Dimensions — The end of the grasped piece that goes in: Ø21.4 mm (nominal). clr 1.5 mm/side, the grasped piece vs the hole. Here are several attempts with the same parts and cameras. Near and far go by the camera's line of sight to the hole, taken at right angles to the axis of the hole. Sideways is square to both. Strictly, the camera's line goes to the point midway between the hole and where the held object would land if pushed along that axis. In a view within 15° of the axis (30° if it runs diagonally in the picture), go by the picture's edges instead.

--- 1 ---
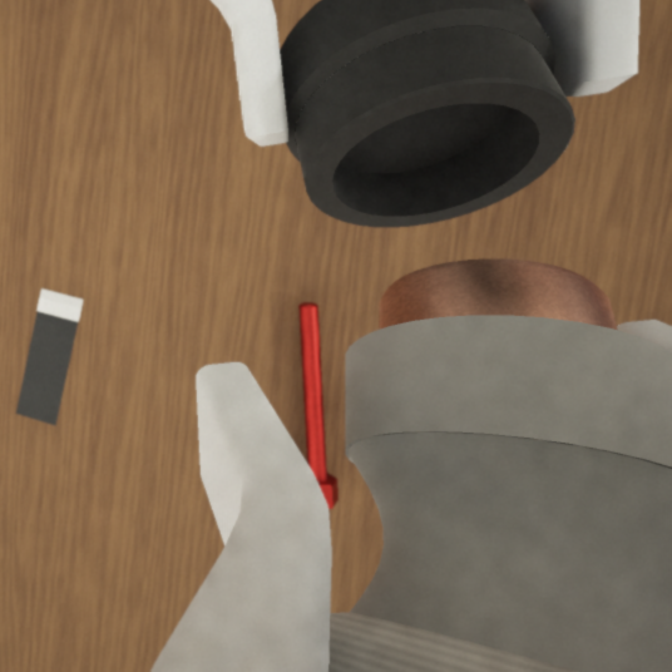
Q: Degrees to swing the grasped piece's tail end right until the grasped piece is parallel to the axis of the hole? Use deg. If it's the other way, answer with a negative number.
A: 9.7
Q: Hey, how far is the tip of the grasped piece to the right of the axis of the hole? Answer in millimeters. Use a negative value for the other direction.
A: 0.4
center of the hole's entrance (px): (428, 167)
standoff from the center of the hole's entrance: 20.5 mm

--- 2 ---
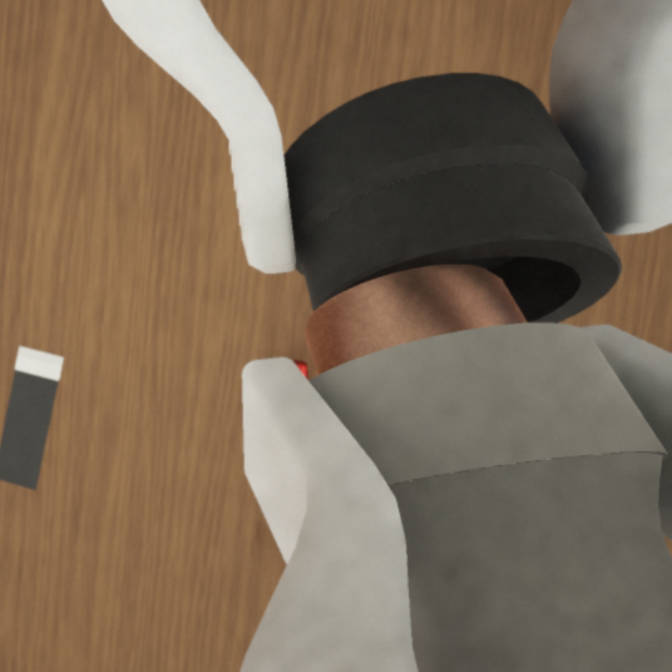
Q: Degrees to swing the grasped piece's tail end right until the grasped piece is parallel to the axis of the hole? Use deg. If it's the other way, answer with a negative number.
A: -5.4
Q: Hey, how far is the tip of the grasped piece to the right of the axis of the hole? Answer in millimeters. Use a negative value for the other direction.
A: -5.9
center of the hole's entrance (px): (454, 307)
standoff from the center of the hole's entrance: 1.3 mm
